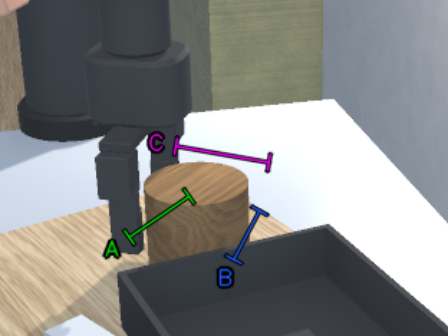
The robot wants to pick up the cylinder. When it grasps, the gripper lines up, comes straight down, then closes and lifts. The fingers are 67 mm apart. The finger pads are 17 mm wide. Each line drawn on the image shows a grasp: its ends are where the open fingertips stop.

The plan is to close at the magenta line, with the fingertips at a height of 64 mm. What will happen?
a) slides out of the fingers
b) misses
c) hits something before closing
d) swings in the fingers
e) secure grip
b
